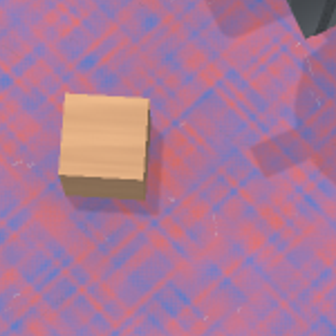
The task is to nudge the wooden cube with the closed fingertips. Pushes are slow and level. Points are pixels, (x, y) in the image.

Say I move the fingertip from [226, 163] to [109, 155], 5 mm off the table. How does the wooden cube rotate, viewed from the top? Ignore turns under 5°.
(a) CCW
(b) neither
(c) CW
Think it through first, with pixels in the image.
In the image, it goes mostly left.
The center of mass is at [106, 148]. Projected to the push's height, it's at [107, 155].
The push's line passes through the center of mass.
Pushing left, through the center of mass, slides it with almost no turn.
Answer: b
